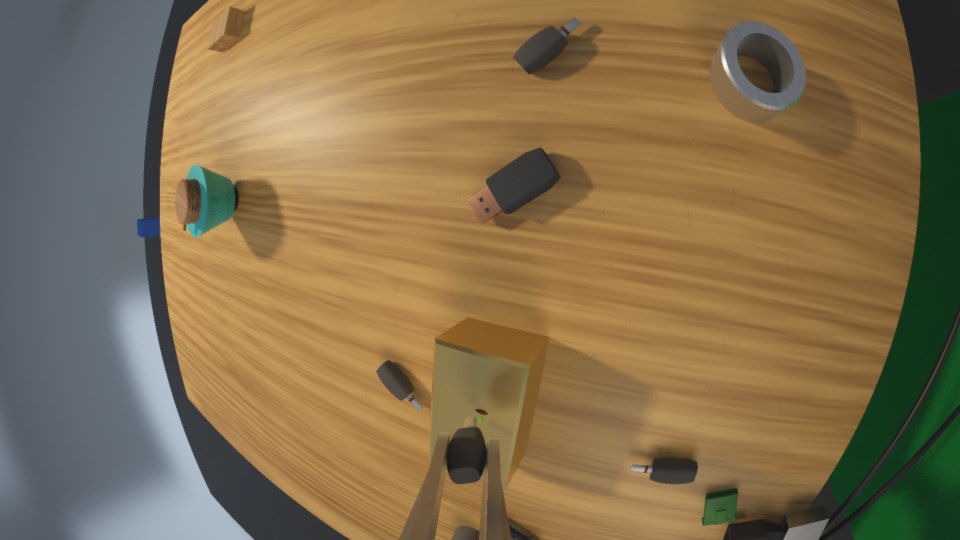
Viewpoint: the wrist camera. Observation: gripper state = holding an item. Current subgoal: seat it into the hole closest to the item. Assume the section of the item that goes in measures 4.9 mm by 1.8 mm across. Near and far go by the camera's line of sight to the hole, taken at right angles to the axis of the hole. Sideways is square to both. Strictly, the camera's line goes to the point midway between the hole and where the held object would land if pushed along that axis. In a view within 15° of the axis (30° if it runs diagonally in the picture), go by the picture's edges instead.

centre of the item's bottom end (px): (470, 418)
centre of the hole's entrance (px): (481, 411)
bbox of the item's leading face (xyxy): [465, 416, 476, 420]
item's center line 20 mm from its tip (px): (467, 450)
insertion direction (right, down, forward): [0.40, -0.15, 0.90]
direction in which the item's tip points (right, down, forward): [0.05, -0.20, 0.98]
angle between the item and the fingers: 0 degrees
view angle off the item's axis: 37 degrees
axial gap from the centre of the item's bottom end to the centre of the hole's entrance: 4.3 mm
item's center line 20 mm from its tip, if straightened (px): (447, 445)
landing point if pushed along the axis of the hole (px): (475, 413)
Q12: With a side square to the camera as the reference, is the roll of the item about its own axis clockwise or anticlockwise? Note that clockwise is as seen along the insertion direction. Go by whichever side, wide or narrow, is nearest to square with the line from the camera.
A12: anticlockwise
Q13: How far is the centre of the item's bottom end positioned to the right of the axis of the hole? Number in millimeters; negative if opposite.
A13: -1.6
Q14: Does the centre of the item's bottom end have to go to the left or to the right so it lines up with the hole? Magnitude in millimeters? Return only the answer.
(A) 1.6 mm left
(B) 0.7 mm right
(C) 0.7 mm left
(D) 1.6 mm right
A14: D
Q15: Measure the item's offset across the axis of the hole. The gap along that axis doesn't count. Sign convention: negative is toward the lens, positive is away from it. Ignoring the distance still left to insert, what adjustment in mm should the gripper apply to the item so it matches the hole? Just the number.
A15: -2.9
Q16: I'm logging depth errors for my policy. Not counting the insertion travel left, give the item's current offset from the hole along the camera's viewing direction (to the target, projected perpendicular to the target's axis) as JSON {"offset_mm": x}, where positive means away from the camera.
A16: {"offset_mm": 2.9}
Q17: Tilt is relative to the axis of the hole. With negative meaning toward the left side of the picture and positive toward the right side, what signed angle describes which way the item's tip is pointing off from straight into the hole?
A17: -19°
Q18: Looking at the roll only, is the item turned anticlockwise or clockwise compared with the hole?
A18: anticlockwise
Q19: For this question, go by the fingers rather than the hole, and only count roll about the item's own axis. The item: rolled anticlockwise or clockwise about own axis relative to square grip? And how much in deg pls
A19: 21 degrees anticlockwise
